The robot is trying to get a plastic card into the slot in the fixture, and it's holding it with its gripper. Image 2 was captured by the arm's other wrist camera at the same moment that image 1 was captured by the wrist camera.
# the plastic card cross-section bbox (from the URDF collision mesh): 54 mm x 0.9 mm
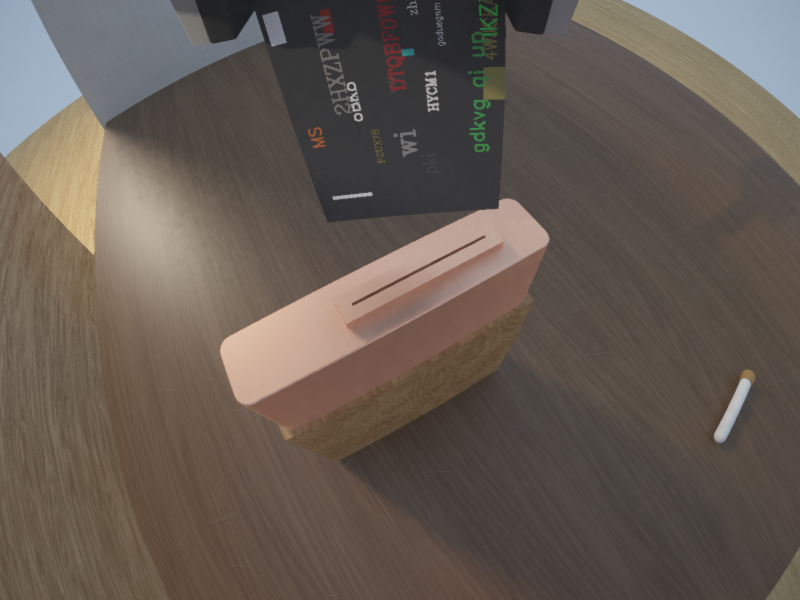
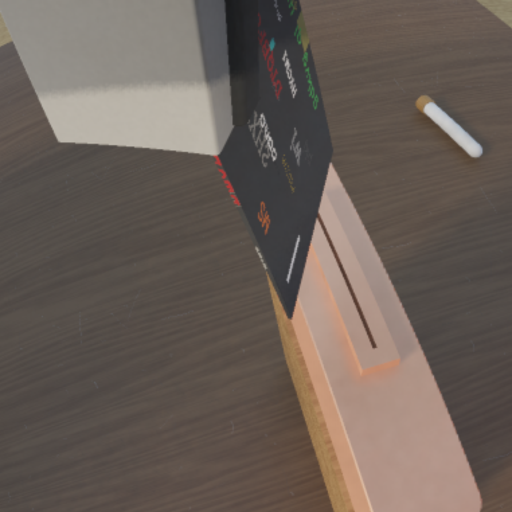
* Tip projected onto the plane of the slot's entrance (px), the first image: (413, 253)
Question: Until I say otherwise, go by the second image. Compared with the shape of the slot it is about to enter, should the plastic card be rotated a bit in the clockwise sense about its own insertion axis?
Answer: No
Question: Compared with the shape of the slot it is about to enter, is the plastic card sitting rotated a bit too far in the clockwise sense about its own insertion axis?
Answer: Yes
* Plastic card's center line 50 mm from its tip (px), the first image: (388, 60)
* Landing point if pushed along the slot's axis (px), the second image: (317, 272)
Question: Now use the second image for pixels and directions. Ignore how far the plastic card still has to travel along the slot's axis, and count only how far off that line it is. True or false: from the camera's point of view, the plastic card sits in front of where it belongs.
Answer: True
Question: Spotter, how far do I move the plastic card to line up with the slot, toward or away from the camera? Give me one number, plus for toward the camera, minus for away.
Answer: -1.2 mm
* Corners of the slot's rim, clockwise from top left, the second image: (311, 205), (315, 204), (375, 344), (371, 345)
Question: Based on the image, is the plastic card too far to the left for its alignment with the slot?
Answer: Yes
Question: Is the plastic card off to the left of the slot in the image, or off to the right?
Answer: It's off to the left.
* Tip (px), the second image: (313, 225)
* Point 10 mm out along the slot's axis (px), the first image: (421, 251)
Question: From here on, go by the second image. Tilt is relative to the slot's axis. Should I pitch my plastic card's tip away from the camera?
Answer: No.
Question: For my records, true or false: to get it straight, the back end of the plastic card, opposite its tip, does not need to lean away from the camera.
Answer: False
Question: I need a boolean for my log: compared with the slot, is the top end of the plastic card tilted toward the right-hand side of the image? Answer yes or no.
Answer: no
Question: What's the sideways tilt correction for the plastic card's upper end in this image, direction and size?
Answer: Right, 6.6°
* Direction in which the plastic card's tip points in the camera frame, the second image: [0.23, 0.32, 0.92]
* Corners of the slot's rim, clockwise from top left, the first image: (354, 301), (481, 236), (483, 238), (355, 304)
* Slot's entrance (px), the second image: (341, 268)
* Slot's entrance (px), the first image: (422, 268)
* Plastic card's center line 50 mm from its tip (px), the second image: (265, 65)
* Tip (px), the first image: (411, 214)
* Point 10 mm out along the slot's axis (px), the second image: (341, 247)
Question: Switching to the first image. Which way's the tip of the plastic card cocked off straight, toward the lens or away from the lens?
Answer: Toward
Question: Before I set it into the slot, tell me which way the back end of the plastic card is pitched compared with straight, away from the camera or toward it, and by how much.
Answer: Away from the camera by 5.9°
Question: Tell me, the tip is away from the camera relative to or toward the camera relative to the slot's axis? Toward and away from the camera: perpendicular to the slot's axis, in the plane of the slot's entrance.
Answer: Away
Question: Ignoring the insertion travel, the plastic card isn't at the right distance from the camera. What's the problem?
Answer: It's too far from the camera.
